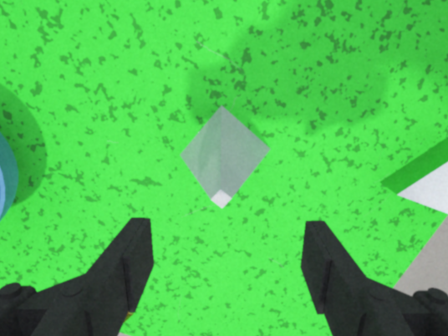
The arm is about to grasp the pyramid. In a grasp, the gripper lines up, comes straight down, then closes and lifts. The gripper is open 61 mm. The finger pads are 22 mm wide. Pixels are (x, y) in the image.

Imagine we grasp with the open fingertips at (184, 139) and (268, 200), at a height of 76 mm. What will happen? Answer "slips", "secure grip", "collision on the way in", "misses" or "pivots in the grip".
secure grip
